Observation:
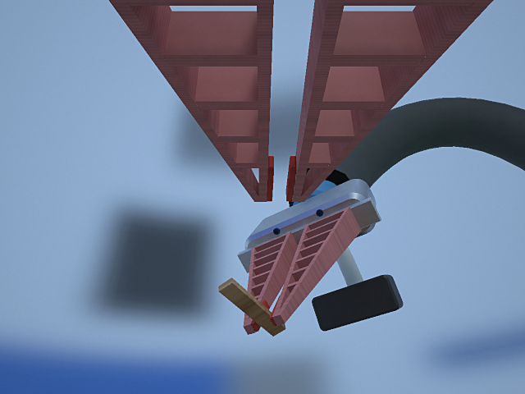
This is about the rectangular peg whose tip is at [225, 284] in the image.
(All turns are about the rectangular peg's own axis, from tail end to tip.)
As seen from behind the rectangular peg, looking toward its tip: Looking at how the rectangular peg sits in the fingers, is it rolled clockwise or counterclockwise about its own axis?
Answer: clockwise

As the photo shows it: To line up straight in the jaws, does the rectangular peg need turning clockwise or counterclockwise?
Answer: clockwise
